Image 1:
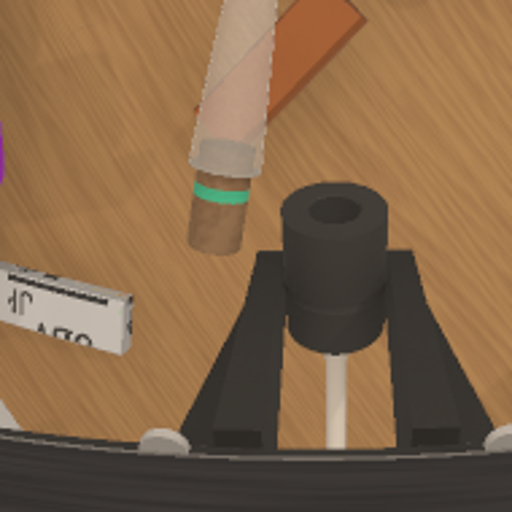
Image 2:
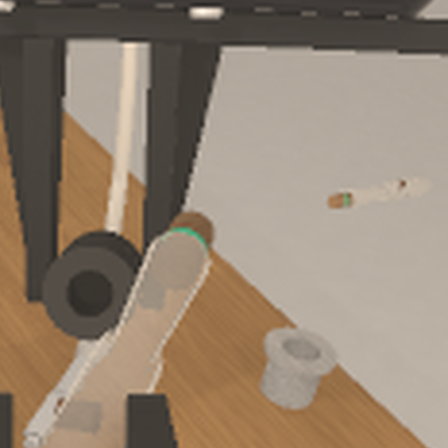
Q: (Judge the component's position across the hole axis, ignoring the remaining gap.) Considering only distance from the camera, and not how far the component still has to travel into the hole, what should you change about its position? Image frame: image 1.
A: Move it farther from the camera

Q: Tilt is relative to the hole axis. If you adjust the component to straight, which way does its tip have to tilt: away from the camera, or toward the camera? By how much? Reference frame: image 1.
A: Away from the camera, 16 degrees

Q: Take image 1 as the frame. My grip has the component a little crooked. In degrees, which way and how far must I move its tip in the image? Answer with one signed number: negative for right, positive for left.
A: -12°

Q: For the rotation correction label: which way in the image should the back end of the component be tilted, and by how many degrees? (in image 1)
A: Left, 12°

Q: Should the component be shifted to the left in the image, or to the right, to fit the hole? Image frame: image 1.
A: It should be shifted to the right.

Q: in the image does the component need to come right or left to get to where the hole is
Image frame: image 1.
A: right

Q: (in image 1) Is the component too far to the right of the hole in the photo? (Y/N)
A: N
